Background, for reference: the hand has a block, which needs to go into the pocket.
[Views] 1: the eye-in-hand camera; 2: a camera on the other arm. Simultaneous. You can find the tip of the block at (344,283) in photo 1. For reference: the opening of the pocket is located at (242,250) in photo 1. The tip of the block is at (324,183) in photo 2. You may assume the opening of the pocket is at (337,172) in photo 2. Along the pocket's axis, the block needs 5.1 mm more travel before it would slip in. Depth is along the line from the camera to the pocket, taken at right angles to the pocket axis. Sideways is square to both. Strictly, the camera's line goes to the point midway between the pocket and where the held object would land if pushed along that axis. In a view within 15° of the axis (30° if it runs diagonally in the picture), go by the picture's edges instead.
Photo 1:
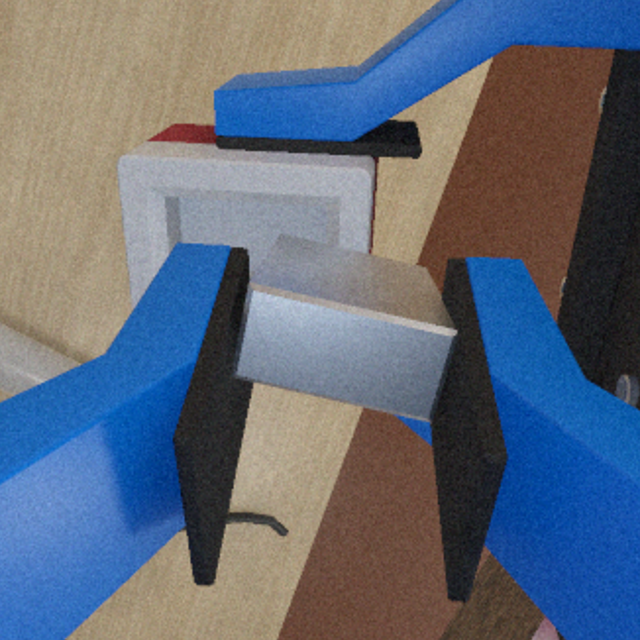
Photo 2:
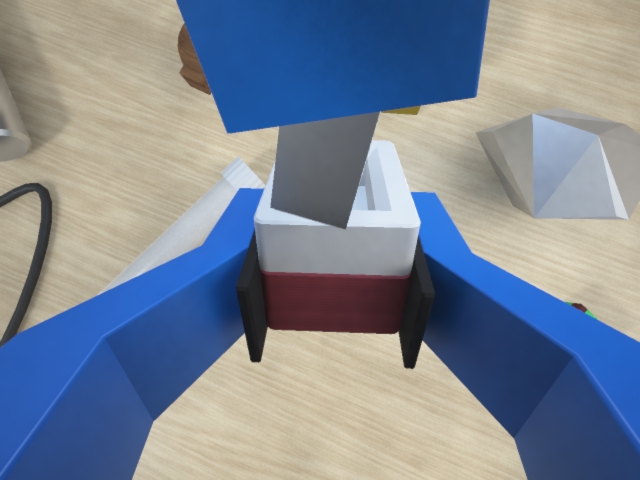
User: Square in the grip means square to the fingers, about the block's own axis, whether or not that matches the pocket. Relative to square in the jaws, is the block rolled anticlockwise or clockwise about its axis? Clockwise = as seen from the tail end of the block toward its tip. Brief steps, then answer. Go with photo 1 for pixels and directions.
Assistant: Across its tip, its midline runs from (277,268) to (412,299)
Square in the fingers, that would run from (276,280) to (414,287)
So it's rolled about 10° clockwise
Answer: clockwise
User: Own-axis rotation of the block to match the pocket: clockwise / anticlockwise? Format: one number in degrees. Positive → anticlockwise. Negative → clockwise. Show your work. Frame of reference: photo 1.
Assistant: Across its tip, its midline runs from (277,268) to (412,299)
Matched to the pocket, that would run from (276,280) to (414,287)
So it's rolled about 10° clockwise
Answer: +10
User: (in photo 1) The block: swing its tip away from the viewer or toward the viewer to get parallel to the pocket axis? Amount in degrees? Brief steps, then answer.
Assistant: Tip at (344,283)
30 mm back along its center line: (342,353)
If it were straight, that would be at (317,403)
The difference has a component of 53.1 px toward the viewer
At about 9.11 px/mm, that's 53.1 / 9.11 = 5.8 mm
Its tail end leans asin(5.8 / 30) = 11° that way, so its tip points away from the viewer
Answer: 11° toward
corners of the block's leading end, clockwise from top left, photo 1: (283,237), (420,269), (404,328), (271,297)
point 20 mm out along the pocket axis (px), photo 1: (205,309)
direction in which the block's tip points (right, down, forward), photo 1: [0.05, -0.32, 0.95]
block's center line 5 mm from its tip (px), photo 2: (331,151)
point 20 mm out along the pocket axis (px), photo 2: (341,49)
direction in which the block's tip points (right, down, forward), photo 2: [-0.18, 0.75, 0.63]
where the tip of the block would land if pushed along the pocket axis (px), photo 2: (324,214)
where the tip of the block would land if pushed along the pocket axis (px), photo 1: (348,269)
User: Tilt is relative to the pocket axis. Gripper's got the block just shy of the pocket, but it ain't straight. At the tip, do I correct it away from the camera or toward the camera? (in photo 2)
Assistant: Toward
